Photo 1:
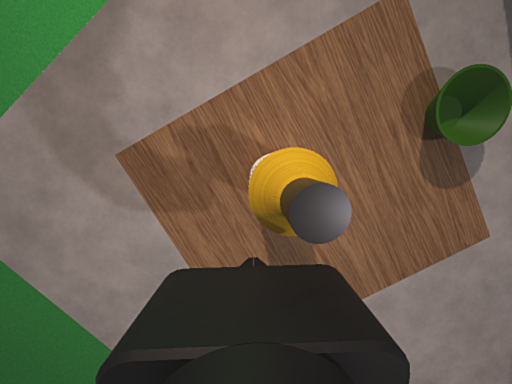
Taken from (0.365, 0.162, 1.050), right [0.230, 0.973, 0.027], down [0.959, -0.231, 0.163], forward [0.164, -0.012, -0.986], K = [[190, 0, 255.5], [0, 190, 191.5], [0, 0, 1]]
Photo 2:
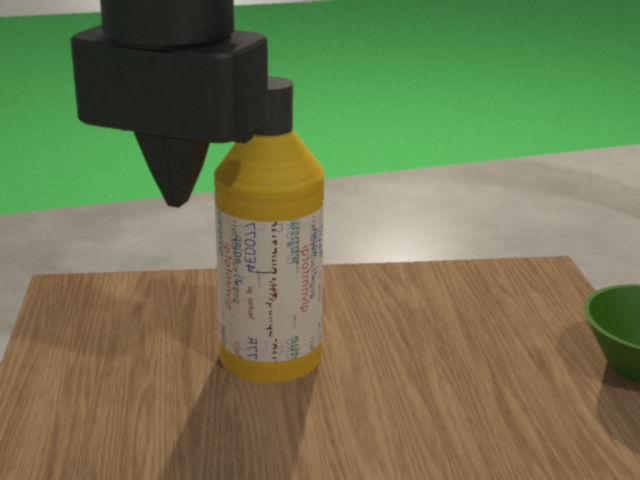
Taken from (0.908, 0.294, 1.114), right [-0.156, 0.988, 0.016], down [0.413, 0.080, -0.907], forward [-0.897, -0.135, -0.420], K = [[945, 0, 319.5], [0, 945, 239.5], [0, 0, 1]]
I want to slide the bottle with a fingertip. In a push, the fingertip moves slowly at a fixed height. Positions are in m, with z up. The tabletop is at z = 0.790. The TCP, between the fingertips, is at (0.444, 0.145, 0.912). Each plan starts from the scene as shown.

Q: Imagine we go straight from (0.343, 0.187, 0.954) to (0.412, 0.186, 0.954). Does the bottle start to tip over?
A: Yes.

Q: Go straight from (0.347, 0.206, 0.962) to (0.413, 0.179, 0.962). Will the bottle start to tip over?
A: Yes
